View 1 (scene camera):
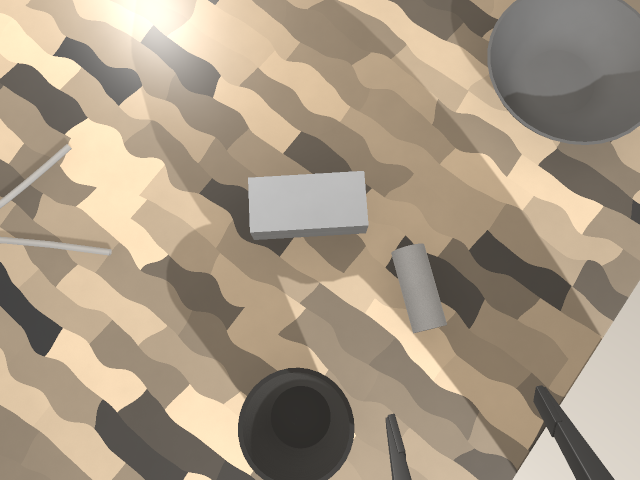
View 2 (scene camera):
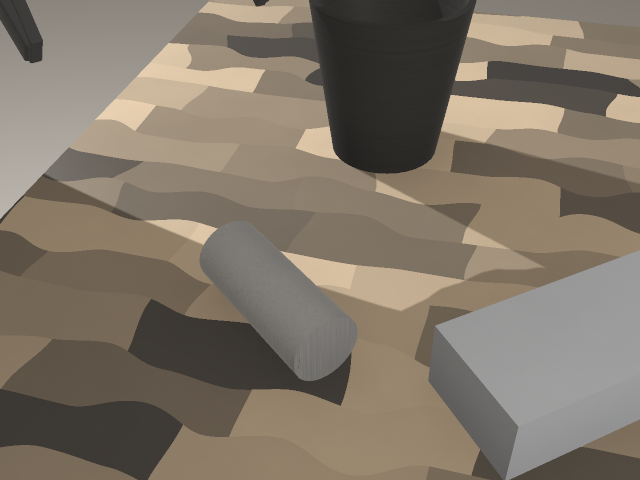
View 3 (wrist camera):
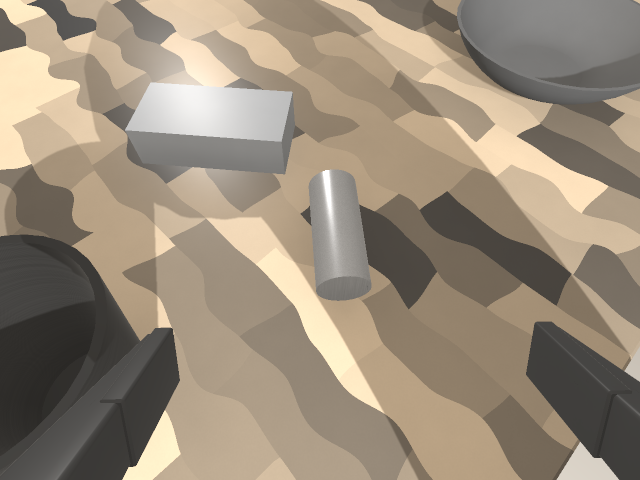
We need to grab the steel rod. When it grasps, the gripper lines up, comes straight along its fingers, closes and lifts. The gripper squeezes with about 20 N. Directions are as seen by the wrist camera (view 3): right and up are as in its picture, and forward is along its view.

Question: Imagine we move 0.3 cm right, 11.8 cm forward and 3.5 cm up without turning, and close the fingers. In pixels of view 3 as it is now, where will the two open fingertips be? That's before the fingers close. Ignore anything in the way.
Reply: (255, 235) and (427, 233)

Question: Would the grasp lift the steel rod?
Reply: Yes
